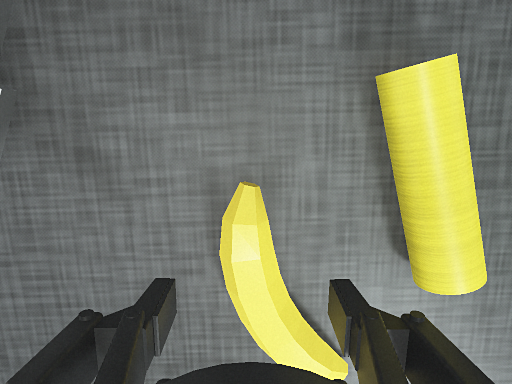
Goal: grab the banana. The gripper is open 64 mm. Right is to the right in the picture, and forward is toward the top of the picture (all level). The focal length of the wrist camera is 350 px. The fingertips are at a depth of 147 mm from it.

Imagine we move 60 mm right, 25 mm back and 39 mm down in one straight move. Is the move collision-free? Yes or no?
No

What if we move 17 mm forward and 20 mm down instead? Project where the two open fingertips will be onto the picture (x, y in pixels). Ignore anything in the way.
(183, 239) and (321, 240)
